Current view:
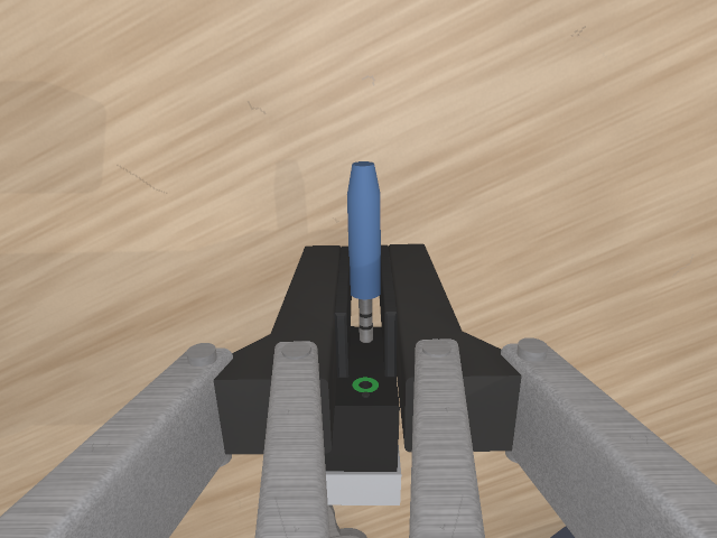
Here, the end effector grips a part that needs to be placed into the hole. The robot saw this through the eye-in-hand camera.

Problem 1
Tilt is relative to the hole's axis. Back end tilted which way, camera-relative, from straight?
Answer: Toward the camera.
